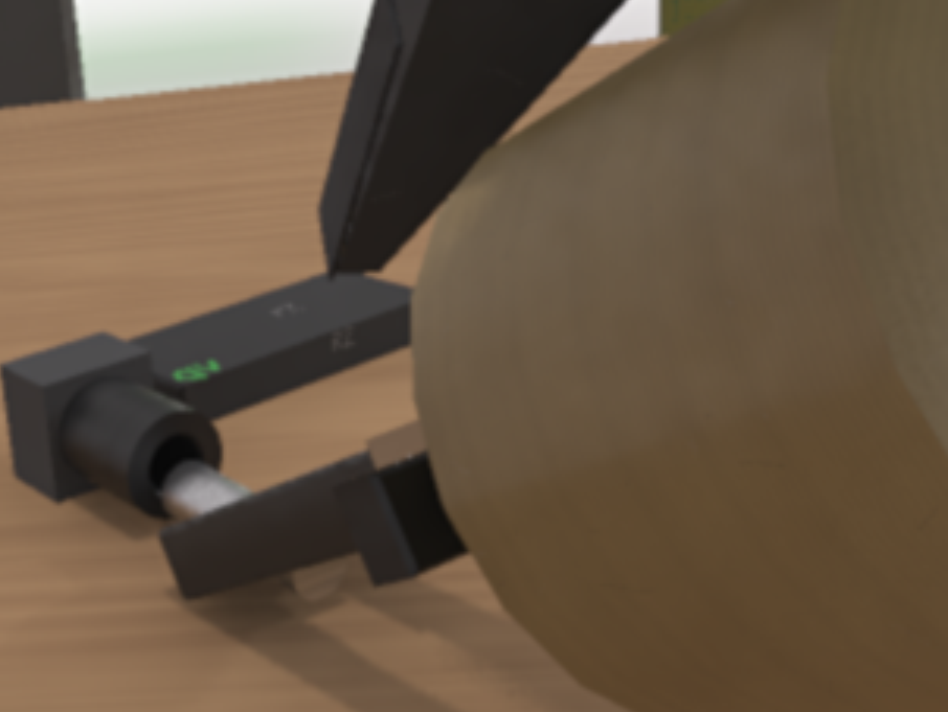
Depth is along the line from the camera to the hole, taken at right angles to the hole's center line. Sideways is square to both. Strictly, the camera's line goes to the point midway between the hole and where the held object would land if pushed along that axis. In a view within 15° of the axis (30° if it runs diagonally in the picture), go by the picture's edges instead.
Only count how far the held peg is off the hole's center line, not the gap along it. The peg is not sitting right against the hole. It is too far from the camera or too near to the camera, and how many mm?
Too far from the camera, by 2.1 mm.

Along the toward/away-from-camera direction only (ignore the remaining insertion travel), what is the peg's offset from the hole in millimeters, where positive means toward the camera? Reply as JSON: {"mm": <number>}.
{"mm": -2.1}

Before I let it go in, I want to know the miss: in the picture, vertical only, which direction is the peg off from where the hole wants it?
Down
